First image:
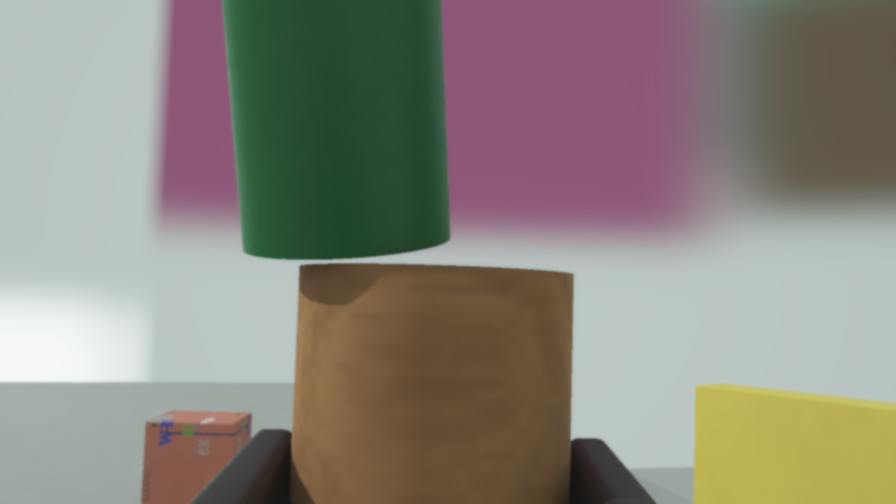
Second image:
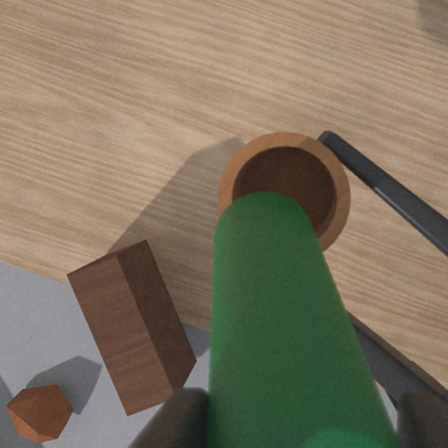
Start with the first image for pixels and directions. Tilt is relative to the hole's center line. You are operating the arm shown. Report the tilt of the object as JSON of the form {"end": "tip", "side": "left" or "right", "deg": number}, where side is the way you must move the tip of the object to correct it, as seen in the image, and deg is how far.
{"end": "tip", "side": "left", "deg": 5}
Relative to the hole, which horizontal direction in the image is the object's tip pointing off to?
Right
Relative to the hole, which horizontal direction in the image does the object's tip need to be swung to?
Left
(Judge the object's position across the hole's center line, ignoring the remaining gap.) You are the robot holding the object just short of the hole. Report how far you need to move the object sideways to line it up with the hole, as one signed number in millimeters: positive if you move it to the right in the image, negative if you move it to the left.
+13.3 mm
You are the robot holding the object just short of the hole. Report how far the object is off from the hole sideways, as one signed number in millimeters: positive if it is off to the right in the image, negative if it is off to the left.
-13.3 mm
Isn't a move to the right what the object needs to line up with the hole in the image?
Yes
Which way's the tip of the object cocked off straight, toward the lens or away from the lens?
Away
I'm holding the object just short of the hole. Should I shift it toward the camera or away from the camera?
I should shift it away from the camera.
